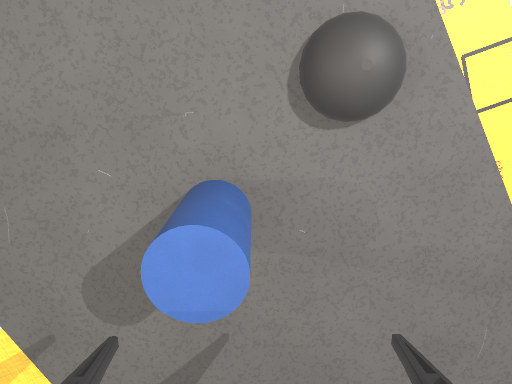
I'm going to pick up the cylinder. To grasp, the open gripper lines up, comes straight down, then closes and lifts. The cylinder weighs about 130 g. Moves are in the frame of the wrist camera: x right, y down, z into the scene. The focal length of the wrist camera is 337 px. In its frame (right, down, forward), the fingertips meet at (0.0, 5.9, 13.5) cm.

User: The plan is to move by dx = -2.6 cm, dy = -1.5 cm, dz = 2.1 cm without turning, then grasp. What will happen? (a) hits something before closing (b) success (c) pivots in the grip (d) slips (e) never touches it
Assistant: b

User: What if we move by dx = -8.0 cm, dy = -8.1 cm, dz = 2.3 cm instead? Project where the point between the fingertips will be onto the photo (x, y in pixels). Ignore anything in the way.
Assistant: (83, 144)

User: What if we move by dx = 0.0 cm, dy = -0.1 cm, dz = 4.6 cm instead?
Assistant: (255, 301)
